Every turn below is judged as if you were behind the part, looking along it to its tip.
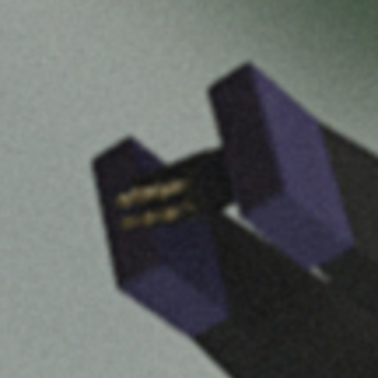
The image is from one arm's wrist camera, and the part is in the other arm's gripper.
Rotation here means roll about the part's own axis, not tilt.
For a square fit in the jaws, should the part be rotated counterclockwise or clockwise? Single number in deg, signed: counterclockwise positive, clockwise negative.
-18

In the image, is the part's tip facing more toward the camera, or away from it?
toward
